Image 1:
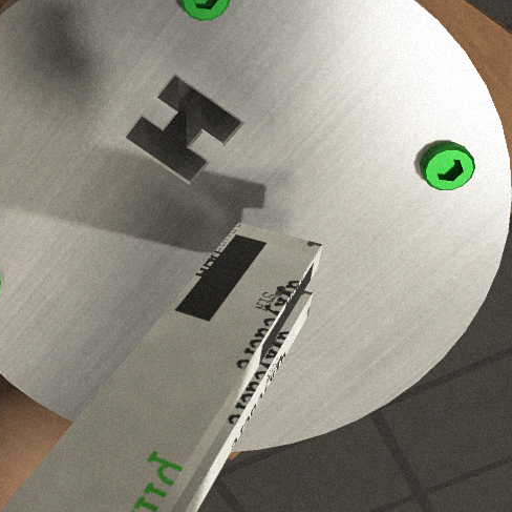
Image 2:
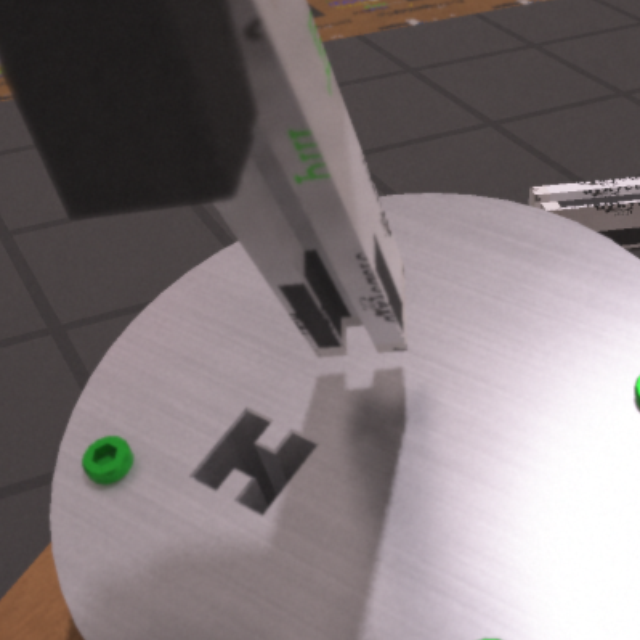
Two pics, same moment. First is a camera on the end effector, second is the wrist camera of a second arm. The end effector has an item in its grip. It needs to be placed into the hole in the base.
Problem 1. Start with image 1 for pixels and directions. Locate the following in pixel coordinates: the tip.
(273, 268)

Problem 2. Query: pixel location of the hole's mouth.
(182, 130)

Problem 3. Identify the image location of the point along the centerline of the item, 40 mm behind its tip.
(157, 437)

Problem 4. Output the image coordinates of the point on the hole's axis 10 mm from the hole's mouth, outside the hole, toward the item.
(182, 157)

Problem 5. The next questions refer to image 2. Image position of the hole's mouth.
(254, 459)

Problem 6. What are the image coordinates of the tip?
(361, 311)

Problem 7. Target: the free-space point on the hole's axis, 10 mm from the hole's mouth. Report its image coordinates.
(233, 412)

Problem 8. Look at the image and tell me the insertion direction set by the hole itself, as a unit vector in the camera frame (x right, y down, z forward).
[0.21, 0.66, 0.72]

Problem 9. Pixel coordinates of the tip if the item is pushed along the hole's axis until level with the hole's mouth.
(376, 363)

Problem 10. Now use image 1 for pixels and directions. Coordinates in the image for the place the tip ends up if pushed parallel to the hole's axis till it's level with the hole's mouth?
(267, 233)

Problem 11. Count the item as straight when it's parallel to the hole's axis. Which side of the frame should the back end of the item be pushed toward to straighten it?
Right

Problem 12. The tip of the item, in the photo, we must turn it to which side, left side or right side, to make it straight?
left

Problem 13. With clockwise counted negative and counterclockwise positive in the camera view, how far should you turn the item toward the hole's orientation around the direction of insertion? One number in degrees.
-32.2°

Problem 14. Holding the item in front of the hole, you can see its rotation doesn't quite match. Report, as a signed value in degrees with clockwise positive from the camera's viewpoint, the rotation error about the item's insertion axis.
-32.2 degrees

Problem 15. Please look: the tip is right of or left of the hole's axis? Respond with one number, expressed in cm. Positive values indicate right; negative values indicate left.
1.05

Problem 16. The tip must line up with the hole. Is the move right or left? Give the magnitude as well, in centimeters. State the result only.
left, 1.05 cm

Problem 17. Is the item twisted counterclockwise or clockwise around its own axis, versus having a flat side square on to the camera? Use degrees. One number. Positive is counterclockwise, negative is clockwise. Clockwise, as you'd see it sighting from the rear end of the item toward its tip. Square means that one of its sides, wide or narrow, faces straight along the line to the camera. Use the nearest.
20.4

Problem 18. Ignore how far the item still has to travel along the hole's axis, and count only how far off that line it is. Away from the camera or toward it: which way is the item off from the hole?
away
